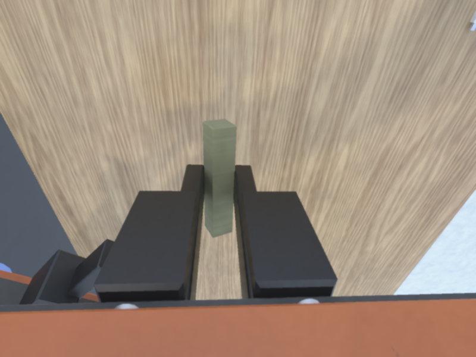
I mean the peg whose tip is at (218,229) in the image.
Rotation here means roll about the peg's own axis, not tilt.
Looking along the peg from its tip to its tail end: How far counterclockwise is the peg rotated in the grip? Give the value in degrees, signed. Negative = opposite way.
-24

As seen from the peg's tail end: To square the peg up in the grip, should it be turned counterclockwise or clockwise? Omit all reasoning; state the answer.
Clockwise

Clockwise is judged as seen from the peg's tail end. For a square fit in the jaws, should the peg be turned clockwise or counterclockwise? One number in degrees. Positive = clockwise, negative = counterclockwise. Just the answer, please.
24

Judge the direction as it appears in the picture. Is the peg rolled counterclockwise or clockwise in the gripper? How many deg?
Counterclockwise, 24 degrees
